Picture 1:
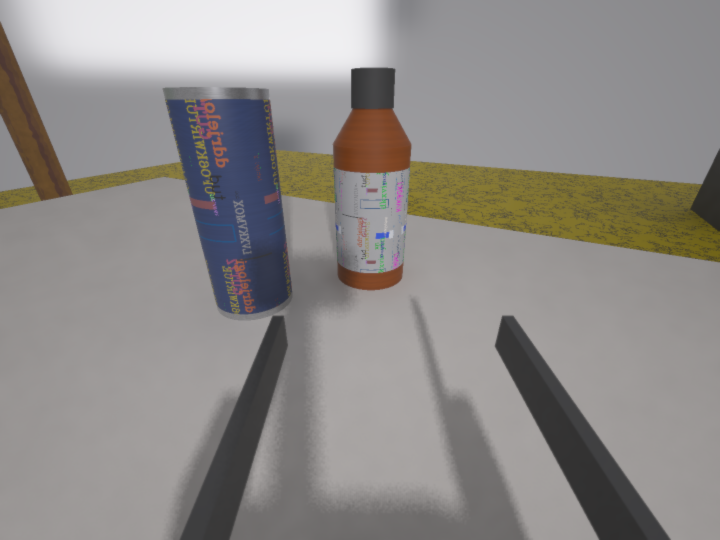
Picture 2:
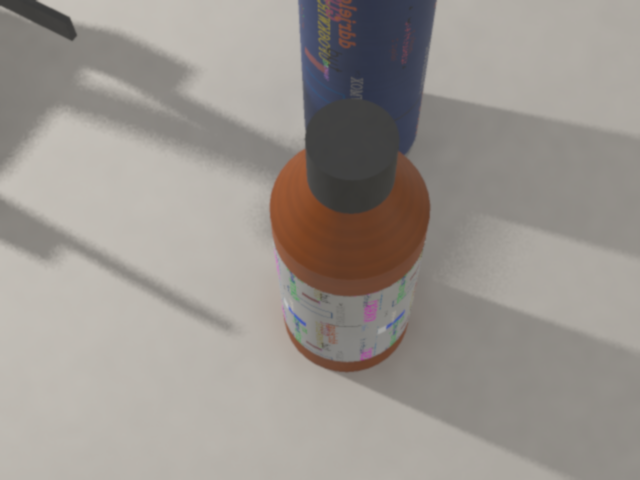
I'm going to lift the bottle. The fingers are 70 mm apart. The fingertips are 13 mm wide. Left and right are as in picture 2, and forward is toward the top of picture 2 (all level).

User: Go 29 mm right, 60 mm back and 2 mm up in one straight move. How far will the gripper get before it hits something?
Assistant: All the way
